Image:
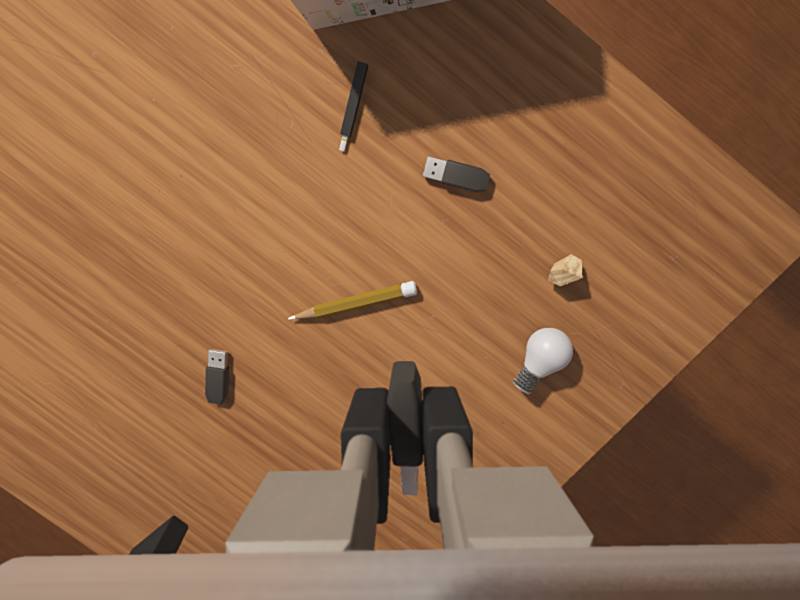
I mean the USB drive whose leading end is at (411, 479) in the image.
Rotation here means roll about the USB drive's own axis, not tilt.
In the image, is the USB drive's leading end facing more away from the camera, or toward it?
away
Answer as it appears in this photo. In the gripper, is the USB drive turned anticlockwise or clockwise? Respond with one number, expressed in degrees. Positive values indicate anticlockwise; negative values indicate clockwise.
-5
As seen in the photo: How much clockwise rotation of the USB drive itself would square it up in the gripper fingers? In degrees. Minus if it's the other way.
-5
